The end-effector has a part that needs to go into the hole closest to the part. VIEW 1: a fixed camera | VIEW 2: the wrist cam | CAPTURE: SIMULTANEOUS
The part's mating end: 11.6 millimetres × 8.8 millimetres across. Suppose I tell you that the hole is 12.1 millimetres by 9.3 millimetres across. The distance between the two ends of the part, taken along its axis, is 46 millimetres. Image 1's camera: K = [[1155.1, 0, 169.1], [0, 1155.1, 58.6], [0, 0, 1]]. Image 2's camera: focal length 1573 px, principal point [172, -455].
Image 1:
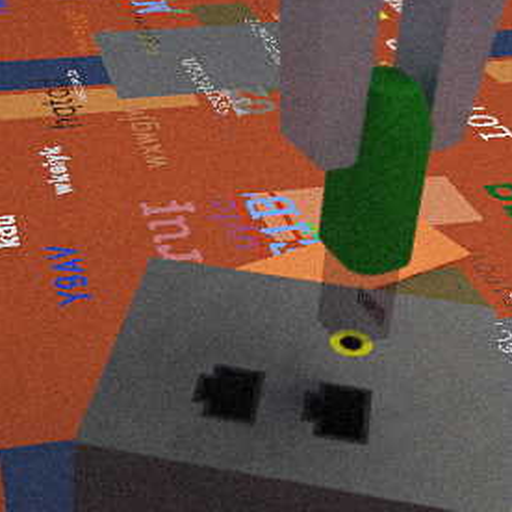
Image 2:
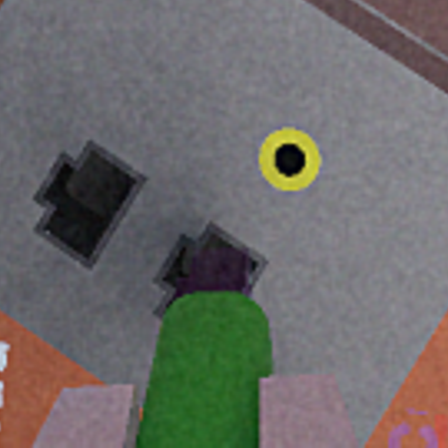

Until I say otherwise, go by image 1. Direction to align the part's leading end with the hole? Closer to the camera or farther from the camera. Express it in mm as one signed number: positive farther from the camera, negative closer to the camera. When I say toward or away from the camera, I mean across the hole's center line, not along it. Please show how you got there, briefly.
Image 1: tip at [352, 321], hole at [343, 412]
Image 2: tip at [225, 296], hole at [211, 287]
Let g be the gap along the axis, d the offset away from image 1's camera, and s the offset to the right in image 1
s ≈ -0.2 mm
In image 1 it looks 14.8 mm out along the axis: 0.77 g + 0.64 d = 14.8
In image 2 it looks 0.6 mm out along the axis: 0.37 g - 0.86 d + 0.35 s = 0.6
Solving: g = 14.6 mm, d = 5.5 mm
Answer: -5.5
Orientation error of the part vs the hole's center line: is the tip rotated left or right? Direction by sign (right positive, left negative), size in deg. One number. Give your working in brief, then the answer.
Tip at [352, 321]
30 mm back along its center line: [375, 169]
If it were straight, that would be at [370, 165]
The difference has a component of 5.0 px right
At about 6.47 px/mm, that's 5.0 / 6.47 = 0.8 mm
Its rear end leans asin(0.8 / 30) = 2° that way, so its tip points left
Answer: -2
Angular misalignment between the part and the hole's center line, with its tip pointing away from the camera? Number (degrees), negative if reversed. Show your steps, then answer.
If it were straight, the part would be seen about 54° from end-on
It's seen about 52° from end-on
Its rear end leans 54 - 52 = 2° closer to the camera, so its tip points farther from the camera
Answer: 2
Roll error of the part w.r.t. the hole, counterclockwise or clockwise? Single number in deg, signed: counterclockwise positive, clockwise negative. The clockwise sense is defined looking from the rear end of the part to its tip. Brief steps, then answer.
Across its tip, its midline runs from [330, 327] to [374, 315]
Matched to the hole, that would run from [326, 317] to [379, 326]
So it's rolled about 37° counterclockwise
Answer: 37
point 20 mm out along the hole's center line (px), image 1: [354, 314]
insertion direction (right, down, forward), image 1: [-0.03, 0.92, 0.40]
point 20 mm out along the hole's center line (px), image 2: [199, 356]
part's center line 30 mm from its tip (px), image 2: [208, 432]
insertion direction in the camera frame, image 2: [0.09, 0.06, 0.99]
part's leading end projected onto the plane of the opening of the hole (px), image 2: [232, 249]
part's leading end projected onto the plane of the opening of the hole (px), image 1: [344, 391]
